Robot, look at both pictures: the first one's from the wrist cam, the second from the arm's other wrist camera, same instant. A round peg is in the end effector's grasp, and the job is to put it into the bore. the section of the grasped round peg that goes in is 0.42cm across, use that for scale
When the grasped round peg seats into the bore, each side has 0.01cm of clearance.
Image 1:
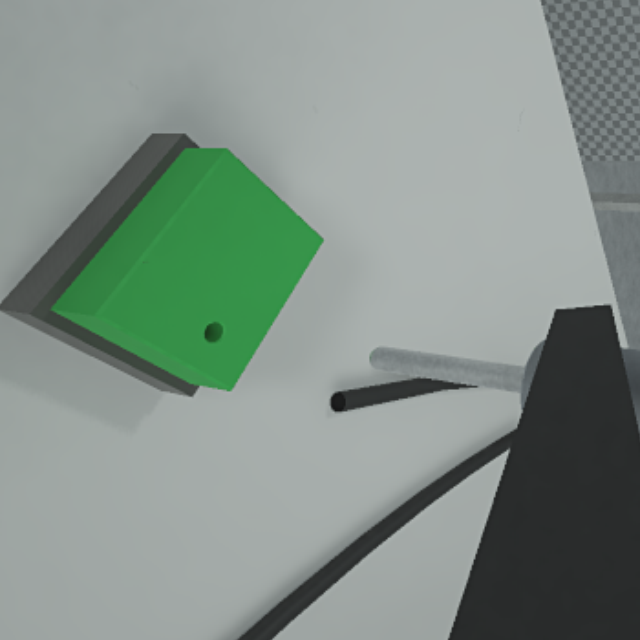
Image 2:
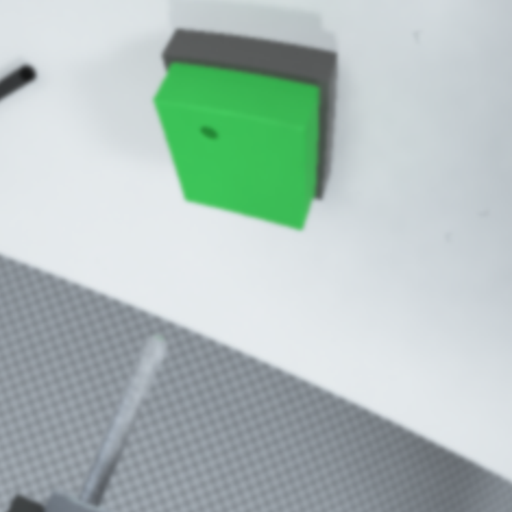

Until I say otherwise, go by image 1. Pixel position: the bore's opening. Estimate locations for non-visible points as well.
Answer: [215, 332]
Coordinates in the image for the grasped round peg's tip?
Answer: [372, 356]
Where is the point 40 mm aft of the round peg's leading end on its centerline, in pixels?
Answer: [577, 388]
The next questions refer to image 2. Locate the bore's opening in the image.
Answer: [208, 133]
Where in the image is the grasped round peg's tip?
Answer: [160, 336]
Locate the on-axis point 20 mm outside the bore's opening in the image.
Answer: [179, 200]
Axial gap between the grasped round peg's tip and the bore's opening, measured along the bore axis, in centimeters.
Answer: 5.20 cm
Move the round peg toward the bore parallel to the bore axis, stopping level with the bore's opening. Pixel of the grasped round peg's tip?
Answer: [244, 131]
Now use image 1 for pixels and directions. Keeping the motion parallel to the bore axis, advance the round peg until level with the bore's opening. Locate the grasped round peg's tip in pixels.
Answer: [172, 326]
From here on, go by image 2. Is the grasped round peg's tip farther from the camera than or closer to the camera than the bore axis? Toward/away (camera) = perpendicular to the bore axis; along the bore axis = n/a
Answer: Closer
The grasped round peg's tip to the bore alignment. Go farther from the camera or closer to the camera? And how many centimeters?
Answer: Farther, 0.64 cm
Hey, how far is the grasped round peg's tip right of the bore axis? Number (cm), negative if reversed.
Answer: 0.73
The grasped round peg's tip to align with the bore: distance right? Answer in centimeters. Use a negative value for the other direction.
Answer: -0.73
